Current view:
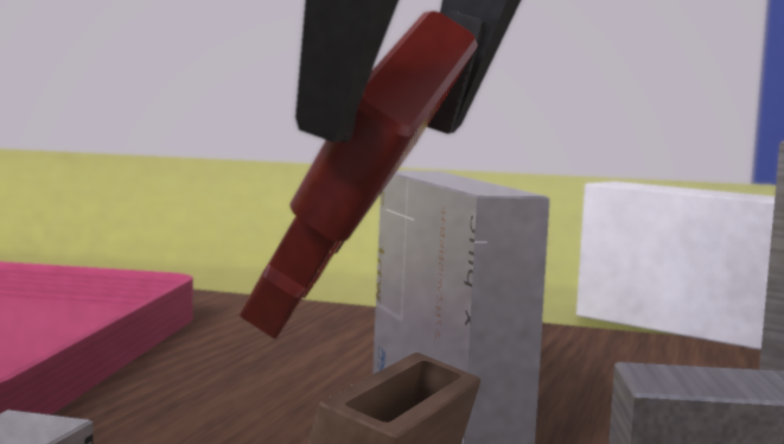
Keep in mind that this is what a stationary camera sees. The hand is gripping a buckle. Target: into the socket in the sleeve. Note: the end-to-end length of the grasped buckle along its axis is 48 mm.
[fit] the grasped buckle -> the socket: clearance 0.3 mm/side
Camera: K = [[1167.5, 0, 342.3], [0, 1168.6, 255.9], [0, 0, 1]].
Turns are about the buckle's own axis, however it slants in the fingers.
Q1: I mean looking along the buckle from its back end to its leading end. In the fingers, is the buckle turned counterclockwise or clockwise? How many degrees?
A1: 16° counterclockwise

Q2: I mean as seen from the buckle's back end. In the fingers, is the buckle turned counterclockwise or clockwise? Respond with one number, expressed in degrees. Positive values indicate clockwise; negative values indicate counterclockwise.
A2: -16

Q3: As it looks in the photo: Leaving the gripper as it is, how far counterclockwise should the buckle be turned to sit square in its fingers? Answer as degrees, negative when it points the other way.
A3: -16

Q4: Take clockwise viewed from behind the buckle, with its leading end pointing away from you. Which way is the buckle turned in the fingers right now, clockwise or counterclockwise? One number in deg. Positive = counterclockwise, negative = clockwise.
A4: 16
